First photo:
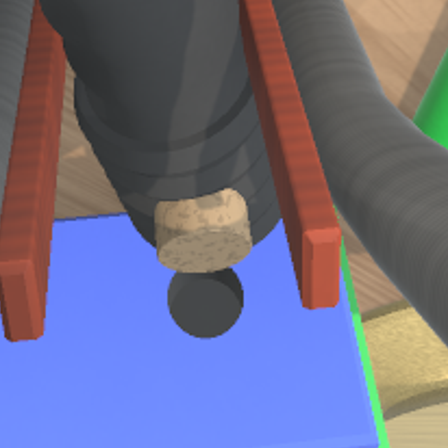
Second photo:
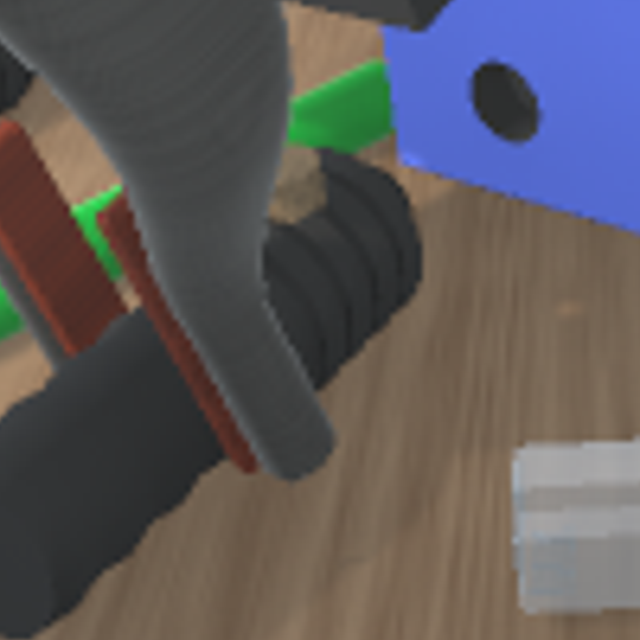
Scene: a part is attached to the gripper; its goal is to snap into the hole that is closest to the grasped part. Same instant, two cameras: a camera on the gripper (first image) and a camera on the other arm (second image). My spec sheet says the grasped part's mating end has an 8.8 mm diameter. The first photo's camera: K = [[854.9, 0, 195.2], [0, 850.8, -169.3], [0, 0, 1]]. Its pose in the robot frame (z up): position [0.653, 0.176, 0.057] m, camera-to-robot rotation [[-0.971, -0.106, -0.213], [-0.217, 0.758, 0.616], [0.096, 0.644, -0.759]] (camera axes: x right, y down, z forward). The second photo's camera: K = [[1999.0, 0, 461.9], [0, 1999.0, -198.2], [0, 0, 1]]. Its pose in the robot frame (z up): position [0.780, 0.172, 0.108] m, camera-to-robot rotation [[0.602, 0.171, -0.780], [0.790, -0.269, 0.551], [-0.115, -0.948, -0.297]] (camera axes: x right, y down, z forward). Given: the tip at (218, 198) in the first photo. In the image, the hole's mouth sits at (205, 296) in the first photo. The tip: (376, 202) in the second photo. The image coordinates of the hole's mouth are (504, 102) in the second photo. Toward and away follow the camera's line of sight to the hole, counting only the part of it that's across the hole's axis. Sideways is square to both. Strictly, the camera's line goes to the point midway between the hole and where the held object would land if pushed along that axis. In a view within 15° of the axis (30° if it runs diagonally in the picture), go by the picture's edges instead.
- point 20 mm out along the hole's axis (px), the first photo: (204, 221)
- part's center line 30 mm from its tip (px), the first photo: (160, 45)
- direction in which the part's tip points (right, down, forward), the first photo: [0.19, 0.73, 0.65]
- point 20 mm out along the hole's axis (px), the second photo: (379, 185)
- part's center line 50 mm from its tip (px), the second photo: (47, 500)
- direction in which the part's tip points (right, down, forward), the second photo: [0.49, -0.31, 0.82]
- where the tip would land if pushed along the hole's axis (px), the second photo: (494, 122)
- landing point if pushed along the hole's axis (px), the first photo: (217, 271)
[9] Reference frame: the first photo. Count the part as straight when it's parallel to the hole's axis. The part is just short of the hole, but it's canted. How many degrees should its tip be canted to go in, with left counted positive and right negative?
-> +10°
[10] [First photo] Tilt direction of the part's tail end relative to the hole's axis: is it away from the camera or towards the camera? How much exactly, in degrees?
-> towards, 1°
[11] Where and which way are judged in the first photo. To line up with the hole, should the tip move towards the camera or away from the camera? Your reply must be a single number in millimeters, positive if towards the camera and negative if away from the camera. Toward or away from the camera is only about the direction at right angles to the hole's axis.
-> 3.0
